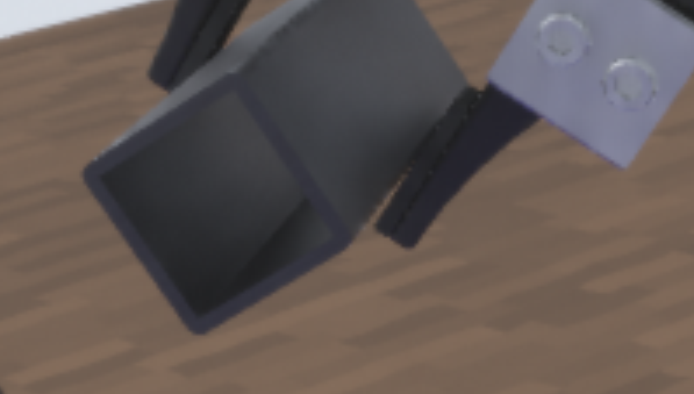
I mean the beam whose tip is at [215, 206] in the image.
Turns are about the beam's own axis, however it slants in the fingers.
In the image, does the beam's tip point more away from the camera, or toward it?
Toward

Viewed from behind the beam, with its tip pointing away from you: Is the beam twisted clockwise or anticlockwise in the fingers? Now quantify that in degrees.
Anticlockwise, 24 degrees

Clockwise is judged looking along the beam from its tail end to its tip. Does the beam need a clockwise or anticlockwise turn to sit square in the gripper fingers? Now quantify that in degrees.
Clockwise, 24 degrees
